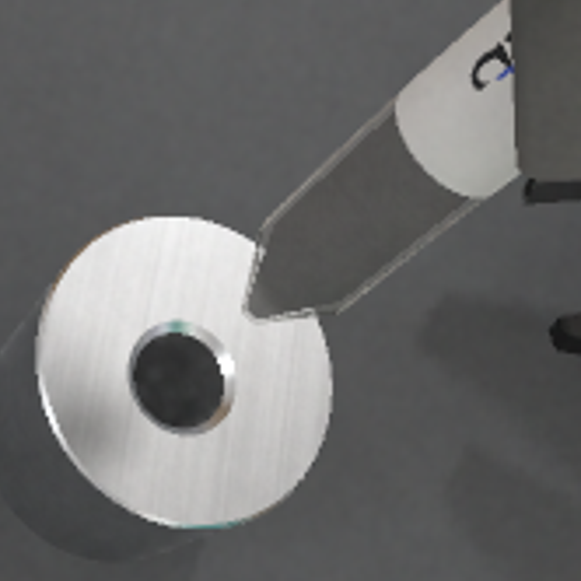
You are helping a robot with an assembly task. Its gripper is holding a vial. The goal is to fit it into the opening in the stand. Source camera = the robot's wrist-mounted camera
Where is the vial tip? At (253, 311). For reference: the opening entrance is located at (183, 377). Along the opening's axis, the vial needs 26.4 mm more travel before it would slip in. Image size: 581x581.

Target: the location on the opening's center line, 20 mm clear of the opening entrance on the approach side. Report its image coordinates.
(245, 333)

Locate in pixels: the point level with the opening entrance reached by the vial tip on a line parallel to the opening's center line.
(169, 373)

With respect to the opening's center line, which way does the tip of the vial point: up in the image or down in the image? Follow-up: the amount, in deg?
Down, 10.3°

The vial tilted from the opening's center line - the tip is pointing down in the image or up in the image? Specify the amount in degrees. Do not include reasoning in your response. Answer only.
Down, 10.3°

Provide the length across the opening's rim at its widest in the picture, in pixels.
100 px

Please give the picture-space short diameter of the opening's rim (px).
87 px

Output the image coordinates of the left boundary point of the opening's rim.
(137, 366)

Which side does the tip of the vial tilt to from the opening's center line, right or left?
Left

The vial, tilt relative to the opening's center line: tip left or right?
Left

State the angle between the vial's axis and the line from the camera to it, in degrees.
43.2°
